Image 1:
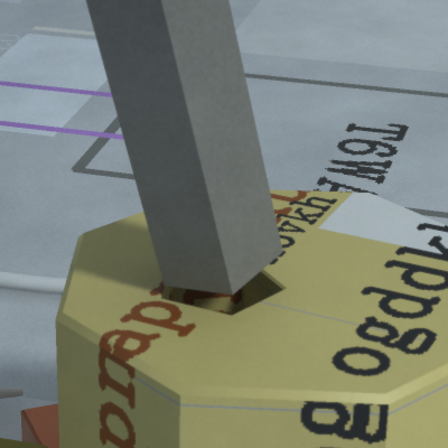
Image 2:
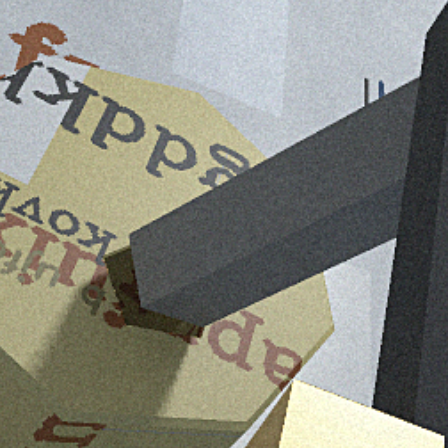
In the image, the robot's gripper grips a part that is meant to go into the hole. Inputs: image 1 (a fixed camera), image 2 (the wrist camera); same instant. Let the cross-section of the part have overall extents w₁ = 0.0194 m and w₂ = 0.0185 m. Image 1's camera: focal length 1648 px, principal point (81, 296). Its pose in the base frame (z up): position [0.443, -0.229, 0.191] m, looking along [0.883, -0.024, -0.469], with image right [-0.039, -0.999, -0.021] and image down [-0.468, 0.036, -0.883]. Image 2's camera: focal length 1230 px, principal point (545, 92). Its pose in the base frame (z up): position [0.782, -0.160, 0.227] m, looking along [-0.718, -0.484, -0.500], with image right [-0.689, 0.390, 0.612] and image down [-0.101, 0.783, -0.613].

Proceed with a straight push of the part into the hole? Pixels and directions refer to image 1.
No. Swing the part's tail end 12° right and 11° to the far side, pivoting on its lower end. Then push it straight in.
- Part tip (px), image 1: (219, 257)
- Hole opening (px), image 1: (218, 283)
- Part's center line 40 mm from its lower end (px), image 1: (166, 41)
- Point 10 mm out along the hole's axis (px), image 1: (219, 226)
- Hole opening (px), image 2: (163, 285)
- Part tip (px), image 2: (177, 270)
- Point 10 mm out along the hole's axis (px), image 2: (191, 252)
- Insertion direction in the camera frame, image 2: [-0.61, 0.61, 0.50]
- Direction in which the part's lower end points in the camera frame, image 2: [-0.79, 0.39, 0.47]
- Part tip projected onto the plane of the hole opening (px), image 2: (163, 285)
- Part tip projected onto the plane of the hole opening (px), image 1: (218, 283)
